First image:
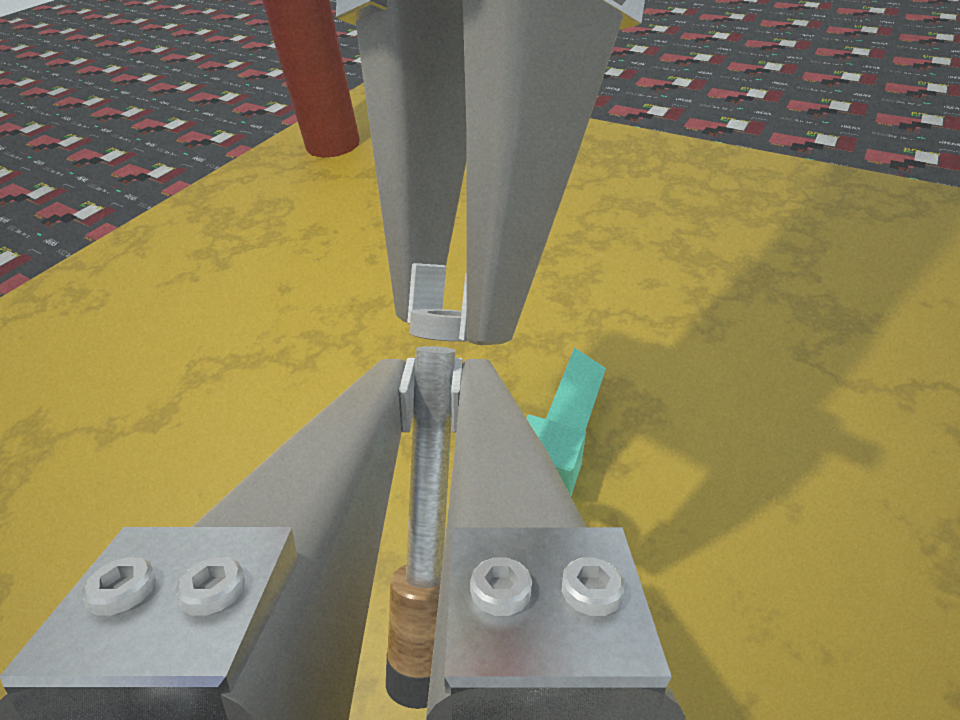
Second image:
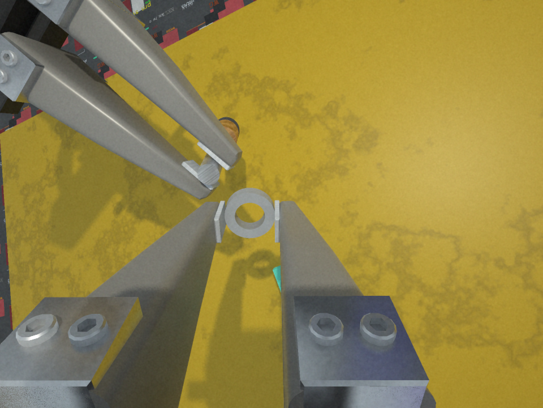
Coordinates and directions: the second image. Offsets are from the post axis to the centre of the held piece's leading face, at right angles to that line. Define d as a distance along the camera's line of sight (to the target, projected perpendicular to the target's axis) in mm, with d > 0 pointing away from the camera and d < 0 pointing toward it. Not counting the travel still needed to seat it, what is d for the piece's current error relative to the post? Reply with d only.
12

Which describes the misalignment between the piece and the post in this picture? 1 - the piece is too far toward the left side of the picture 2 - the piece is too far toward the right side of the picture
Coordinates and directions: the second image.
2

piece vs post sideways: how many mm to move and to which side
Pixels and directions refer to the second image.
20 mm, left

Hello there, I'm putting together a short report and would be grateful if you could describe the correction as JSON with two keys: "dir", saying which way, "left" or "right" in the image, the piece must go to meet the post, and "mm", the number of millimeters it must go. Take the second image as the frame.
{"dir": "left", "mm": 20}
